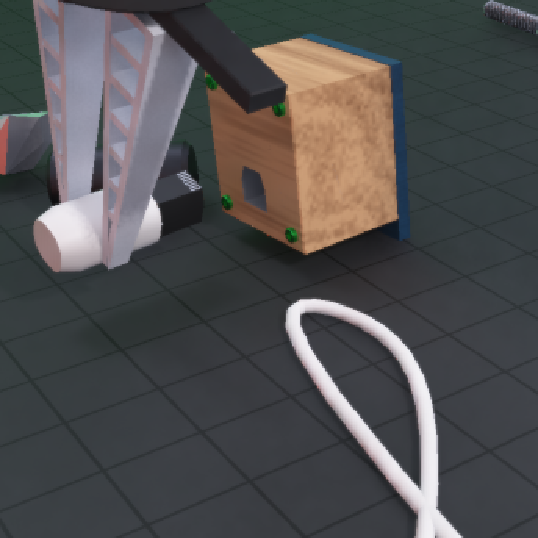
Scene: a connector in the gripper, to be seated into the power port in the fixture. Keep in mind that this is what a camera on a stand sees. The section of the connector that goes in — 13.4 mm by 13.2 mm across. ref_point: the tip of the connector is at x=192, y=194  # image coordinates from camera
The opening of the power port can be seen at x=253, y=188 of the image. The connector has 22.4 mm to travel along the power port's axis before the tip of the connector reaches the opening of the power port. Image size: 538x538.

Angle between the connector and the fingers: 90°

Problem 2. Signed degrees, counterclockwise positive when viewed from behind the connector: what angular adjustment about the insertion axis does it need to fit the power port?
+24

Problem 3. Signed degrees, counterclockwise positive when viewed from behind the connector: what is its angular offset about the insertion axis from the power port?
-24

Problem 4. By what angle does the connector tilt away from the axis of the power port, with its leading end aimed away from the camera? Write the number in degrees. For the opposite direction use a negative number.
2

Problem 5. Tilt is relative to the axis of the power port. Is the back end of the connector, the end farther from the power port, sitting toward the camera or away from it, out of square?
Toward the camera

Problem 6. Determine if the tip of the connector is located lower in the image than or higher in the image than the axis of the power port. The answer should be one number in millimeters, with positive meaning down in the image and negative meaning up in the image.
-4
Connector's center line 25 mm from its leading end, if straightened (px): x=122, y=217

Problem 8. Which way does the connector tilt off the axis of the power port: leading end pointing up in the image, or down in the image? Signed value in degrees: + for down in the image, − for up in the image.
-1
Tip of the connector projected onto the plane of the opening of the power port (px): x=250, y=175
